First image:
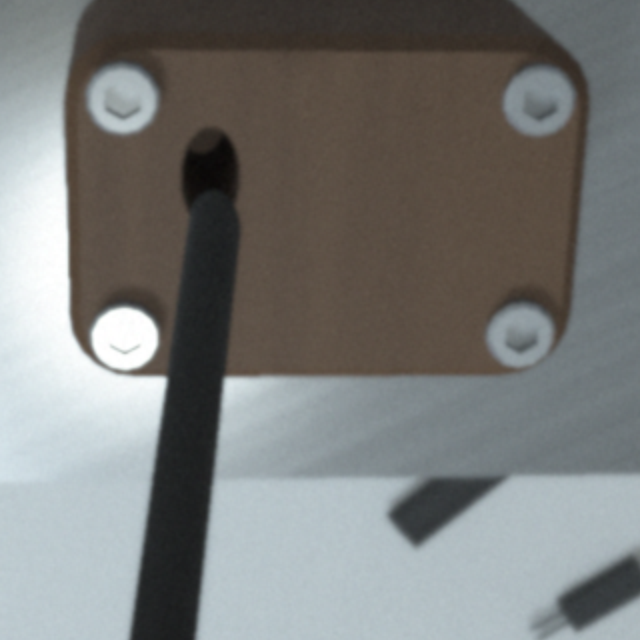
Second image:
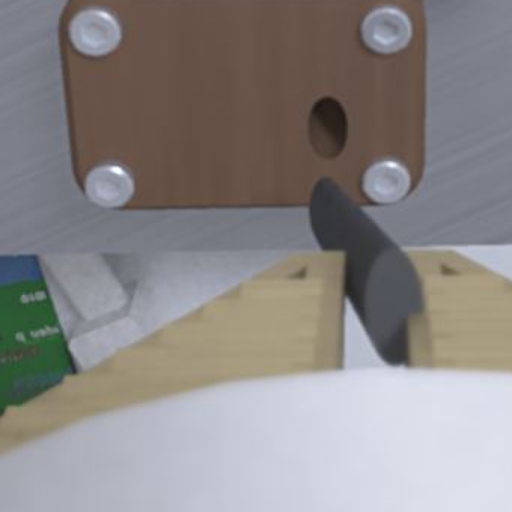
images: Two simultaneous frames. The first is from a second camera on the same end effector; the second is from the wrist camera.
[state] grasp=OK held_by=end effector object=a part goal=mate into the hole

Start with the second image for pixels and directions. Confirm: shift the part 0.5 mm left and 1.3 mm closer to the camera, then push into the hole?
No. Tilt the part's rear end 5° left and 26° farther from the camera, pivoting on its tip. Then make that move, and guide it straight in.
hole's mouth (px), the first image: (210, 178)
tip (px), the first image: (214, 229)
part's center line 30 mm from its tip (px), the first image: (176, 528)
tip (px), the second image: (326, 212)
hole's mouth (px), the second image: (327, 128)
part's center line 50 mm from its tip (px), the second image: (376, 281)
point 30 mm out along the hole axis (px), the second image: (319, 253)
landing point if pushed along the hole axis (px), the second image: (331, 136)
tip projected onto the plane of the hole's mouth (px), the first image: (205, 164)

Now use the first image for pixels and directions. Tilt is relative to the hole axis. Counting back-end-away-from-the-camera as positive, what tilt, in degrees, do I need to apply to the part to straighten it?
-24 degrees

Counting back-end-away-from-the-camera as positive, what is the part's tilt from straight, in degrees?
24 degrees
